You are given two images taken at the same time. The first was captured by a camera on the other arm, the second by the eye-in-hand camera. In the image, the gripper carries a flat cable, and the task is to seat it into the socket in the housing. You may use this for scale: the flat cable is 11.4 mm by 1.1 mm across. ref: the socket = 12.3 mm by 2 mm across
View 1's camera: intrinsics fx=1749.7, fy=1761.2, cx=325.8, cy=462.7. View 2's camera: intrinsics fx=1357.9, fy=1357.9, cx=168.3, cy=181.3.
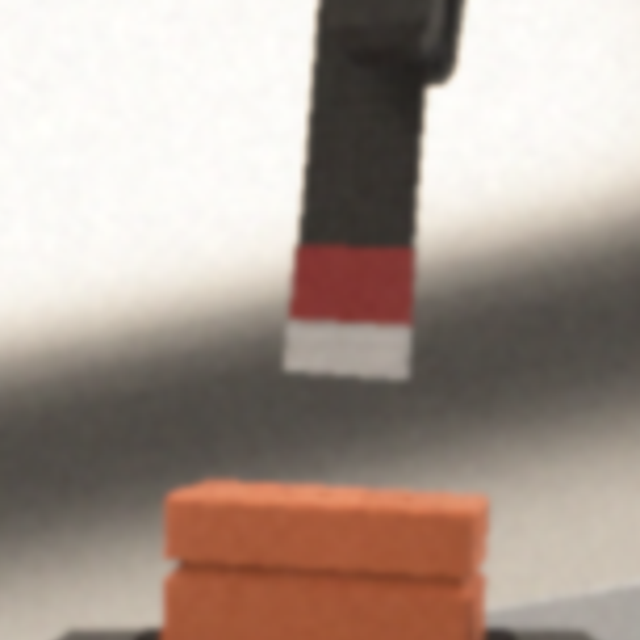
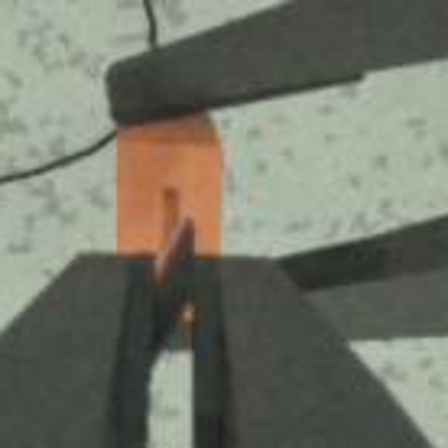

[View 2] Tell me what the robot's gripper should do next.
Swing the flat cable's rear end 3° to the far side, pivoting on its tip. Roll it 28° counterclockwise, as seen from its rear end. Shift the flat cable 1 mm to the far side. Then guide it straight in.
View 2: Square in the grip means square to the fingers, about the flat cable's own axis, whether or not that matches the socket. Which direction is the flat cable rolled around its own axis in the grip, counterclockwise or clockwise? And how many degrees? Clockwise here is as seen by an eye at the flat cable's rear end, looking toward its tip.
Clockwise, 27°
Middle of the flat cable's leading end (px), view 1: (344, 374)
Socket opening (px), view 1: (332, 495)
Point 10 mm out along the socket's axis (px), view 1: (336, 369)
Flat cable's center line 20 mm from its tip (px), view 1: (364, 121)
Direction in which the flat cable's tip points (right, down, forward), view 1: [-0.08, 1.00, 0.04]
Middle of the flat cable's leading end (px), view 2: (169, 250)
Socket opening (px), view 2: (169, 233)
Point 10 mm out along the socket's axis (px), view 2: (171, 255)
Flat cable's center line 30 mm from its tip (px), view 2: (166, 319)
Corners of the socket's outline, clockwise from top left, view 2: (162, 189), (177, 189), (175, 278), (161, 278)
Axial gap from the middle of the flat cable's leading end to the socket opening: 10 mm
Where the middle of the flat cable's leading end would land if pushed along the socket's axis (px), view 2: (167, 229)
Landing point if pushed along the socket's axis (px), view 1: (339, 495)
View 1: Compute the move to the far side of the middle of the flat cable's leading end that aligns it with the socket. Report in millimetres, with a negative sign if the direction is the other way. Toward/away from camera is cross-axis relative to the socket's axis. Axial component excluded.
0
